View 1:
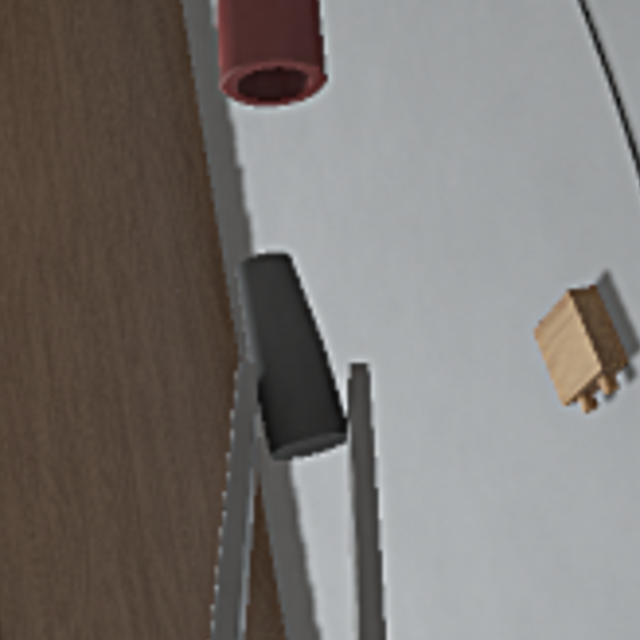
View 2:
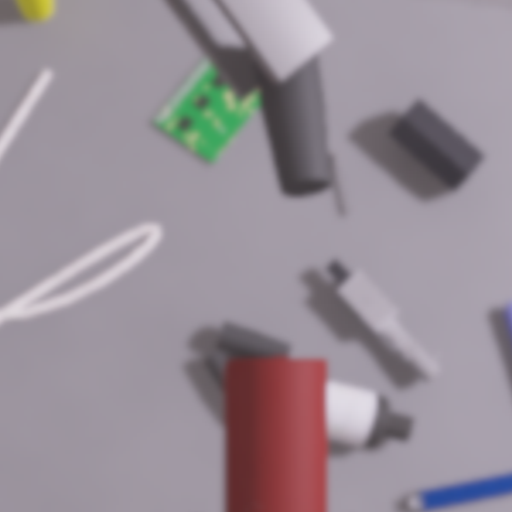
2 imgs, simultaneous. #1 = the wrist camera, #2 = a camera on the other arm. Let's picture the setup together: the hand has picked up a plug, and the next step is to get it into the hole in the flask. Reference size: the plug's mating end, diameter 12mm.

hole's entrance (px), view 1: x=274, y=84
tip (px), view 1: x=263, y=263
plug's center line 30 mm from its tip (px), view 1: x=309, y=438
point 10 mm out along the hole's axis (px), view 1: x=278, y=138
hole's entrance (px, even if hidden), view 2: x=276, y=360
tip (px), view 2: x=305, y=188
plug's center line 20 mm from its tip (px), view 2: x=289, y=87
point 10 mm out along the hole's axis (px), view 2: x=276, y=303
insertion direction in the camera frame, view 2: [-0.01, 0.96, -0.29]
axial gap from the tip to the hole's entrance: 30.2 mm
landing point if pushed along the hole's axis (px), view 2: x=306, y=359
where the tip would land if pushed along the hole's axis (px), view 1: x=252, y=96

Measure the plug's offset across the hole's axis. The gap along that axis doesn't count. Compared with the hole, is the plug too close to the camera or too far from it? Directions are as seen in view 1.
Too far

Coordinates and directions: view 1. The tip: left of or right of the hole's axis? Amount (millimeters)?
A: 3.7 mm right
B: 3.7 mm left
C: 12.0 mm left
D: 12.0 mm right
B

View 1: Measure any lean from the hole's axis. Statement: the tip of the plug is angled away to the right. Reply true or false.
false

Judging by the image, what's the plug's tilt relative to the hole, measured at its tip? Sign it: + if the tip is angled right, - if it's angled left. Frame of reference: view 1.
-10°

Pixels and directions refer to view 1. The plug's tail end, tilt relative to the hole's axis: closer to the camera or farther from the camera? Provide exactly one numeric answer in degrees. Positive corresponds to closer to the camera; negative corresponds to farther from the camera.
+4
